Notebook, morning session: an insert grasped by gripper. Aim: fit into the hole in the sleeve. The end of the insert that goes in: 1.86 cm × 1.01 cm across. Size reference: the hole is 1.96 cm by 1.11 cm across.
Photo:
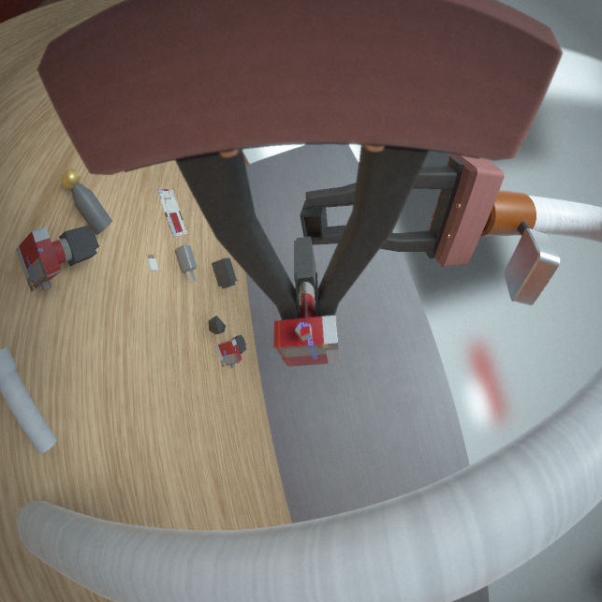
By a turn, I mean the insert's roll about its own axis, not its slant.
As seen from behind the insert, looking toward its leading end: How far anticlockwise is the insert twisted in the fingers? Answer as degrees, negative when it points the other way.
6

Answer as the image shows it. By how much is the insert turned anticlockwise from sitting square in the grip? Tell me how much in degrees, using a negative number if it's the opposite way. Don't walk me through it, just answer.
6
